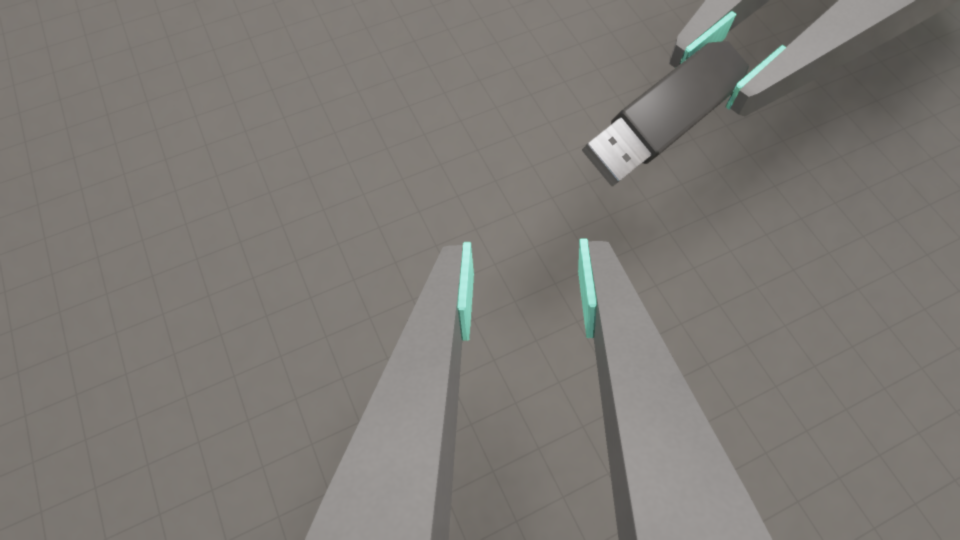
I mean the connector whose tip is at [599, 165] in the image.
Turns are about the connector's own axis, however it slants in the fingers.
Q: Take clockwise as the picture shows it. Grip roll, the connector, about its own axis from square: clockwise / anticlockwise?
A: Clockwise
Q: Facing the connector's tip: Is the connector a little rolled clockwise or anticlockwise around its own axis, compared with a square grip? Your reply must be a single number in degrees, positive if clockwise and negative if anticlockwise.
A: 18
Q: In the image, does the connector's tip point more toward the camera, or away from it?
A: Toward
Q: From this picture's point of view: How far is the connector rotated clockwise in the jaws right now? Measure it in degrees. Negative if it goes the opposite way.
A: 18
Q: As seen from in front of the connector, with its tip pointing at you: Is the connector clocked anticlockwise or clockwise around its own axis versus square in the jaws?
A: Clockwise
